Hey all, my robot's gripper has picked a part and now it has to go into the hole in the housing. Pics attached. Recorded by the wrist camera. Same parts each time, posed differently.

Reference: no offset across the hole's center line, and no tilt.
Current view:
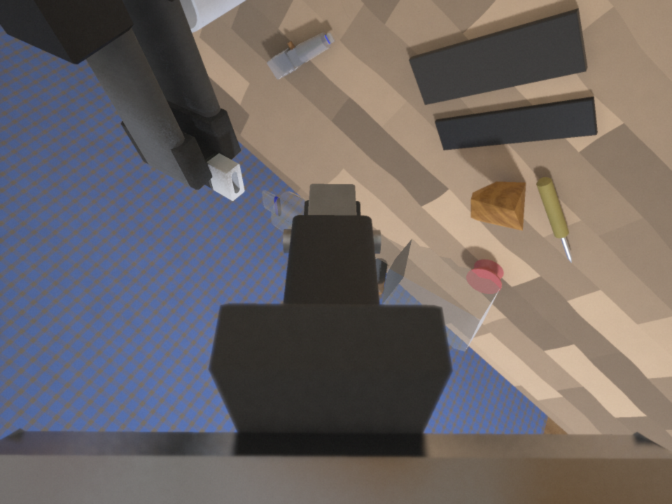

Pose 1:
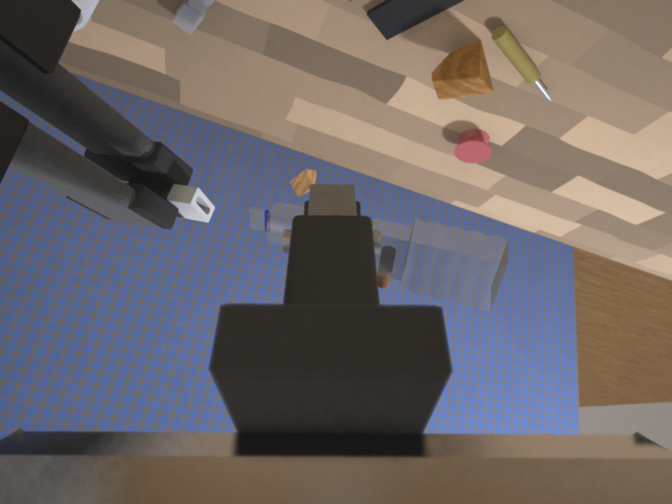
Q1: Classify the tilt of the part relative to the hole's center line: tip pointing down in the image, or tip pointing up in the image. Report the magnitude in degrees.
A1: Up, 3°
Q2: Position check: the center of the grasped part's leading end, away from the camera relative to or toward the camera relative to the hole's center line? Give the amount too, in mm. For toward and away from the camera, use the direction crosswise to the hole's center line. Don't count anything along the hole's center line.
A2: Away, 1.0 mm
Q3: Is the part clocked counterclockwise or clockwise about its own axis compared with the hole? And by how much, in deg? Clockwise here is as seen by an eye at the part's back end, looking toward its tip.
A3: Clockwise, 31°
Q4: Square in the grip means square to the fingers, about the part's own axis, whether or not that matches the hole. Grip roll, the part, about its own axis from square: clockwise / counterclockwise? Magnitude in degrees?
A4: Clockwise, 14°
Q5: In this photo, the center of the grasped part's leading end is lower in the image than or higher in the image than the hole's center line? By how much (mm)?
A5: Lower, 0.9 mm
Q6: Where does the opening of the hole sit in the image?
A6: (203, 205)

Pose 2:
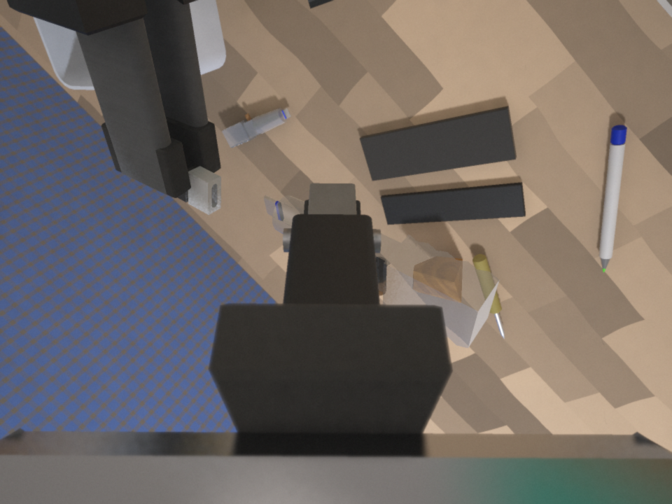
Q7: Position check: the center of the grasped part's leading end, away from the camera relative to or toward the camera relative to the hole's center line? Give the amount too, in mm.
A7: Away, 4.9 mm
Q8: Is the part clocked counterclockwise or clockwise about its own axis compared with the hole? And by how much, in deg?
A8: Counterclockwise, 14°
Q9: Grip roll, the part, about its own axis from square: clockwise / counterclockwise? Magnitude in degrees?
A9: 0°
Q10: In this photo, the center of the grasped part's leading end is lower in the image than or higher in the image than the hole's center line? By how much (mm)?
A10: Higher, 4.8 mm
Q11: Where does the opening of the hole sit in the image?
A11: (214, 195)

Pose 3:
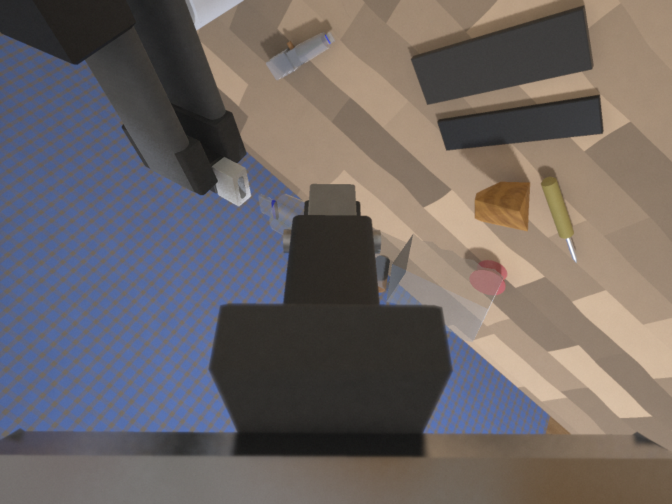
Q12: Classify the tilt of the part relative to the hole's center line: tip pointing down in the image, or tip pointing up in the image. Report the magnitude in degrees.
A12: Down, 3°
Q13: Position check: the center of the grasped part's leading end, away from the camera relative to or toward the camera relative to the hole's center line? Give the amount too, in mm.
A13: Away, 3.3 mm
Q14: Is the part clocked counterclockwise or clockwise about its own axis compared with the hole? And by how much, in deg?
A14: 0°
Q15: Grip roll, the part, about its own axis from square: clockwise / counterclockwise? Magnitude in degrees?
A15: 0°
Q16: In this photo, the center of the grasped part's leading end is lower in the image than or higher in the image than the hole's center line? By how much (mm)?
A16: Lower, 1.3 mm
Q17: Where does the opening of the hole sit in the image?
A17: (242, 187)

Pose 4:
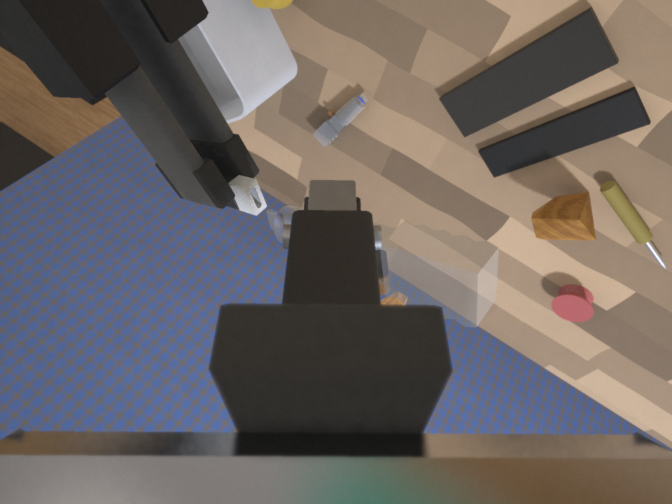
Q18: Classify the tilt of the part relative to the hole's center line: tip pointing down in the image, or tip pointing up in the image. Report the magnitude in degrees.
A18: 0°
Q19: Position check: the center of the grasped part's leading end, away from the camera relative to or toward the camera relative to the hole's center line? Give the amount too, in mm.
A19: Toward, 4.5 mm
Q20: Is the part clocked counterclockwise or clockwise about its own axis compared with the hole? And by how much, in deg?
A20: Clockwise, 7°
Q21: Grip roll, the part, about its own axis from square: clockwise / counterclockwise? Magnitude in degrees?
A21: Clockwise, 7°
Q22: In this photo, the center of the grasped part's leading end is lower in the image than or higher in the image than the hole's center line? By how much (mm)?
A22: Lower, 5.3 mm
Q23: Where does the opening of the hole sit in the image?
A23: (256, 197)

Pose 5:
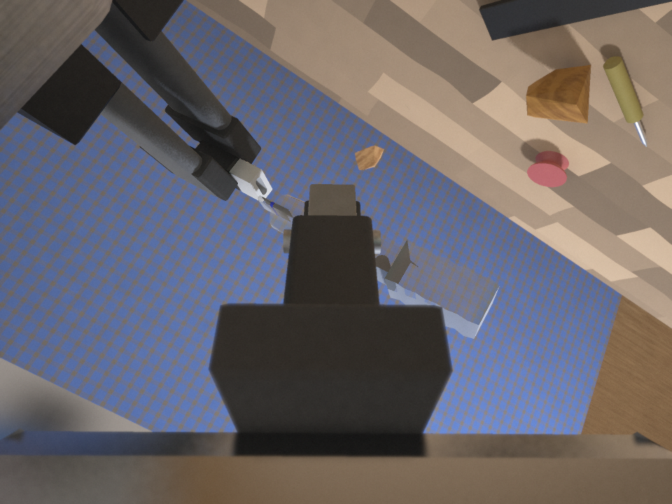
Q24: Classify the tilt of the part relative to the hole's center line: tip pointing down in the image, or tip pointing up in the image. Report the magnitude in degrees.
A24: Down, 2°
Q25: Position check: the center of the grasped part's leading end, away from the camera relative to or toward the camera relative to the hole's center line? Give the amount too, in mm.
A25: Toward, 1.6 mm
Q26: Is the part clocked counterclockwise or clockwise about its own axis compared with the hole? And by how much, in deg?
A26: Counterclockwise, 3°
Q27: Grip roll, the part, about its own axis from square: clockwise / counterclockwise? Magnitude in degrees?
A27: Counterclockwise, 20°
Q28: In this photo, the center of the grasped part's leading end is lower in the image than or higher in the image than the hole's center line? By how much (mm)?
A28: Lower, 4.0 mm
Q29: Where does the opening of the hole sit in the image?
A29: (261, 186)

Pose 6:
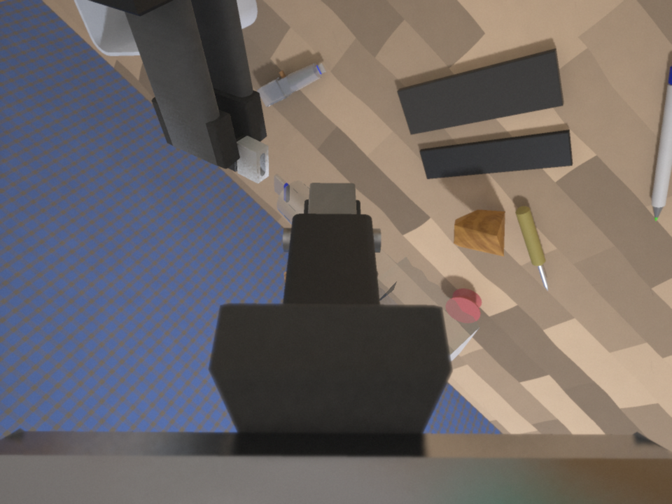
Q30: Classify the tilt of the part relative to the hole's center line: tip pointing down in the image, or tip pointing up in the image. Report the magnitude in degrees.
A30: Up, 14°
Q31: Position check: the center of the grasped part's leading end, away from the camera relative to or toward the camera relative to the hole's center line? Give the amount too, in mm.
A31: Toward, 3.1 mm
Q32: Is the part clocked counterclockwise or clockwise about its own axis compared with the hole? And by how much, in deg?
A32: Counterclockwise, 7°
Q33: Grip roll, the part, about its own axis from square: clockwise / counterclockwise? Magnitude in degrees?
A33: Clockwise, 1°
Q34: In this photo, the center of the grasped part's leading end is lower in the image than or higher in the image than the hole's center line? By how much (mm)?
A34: Lower, 2.9 mm
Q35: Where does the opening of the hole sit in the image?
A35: (262, 164)

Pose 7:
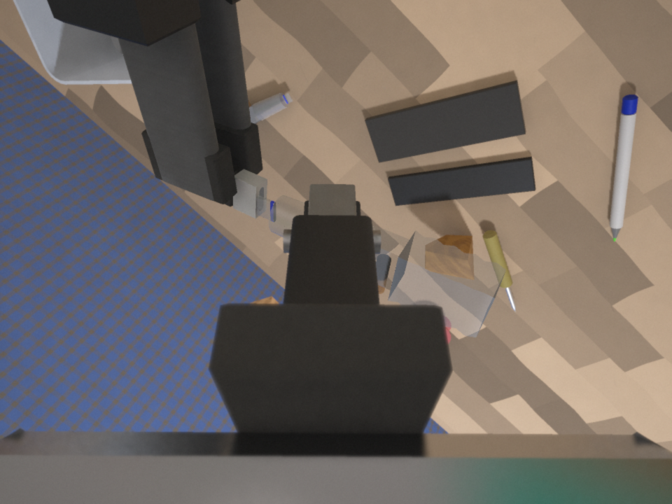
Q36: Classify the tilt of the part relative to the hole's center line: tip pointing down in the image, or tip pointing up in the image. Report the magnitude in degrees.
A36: Down, 1°
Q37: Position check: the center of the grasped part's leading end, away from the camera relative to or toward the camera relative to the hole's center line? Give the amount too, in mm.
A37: Toward, 0.7 mm
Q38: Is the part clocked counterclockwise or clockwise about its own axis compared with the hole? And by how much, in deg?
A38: Counterclockwise, 4°
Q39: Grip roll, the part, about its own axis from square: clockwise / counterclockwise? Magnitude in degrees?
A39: Clockwise, 8°
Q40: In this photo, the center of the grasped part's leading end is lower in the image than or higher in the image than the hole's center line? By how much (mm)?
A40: Lower, 1.9 mm
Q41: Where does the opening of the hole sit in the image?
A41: (261, 199)
